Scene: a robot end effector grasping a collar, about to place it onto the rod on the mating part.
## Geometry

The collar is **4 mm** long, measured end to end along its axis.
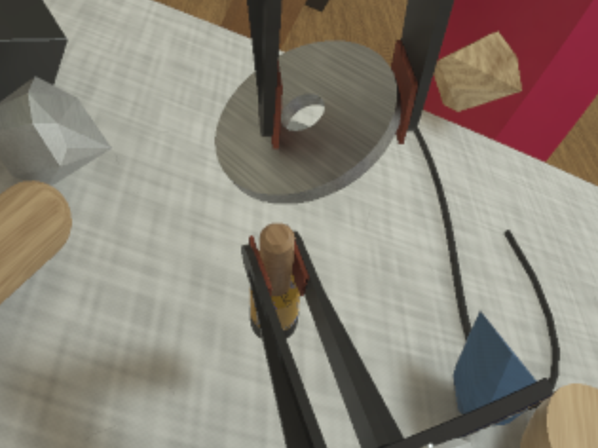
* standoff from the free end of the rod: 47 mm
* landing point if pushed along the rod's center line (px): [300, 227]
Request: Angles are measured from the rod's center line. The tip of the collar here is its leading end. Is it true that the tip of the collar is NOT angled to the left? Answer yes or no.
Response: yes
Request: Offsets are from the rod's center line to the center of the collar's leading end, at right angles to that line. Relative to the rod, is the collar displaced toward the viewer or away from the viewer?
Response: Away from the viewer
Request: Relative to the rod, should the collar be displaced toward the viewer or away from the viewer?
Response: Toward the viewer
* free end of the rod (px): [277, 234]
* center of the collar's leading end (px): [309, 123]
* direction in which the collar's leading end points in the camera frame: [0.43, 0.62, 0.65]
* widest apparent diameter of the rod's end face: 23 px
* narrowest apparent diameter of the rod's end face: 20 px
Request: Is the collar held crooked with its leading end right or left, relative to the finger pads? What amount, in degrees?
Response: right, 26°
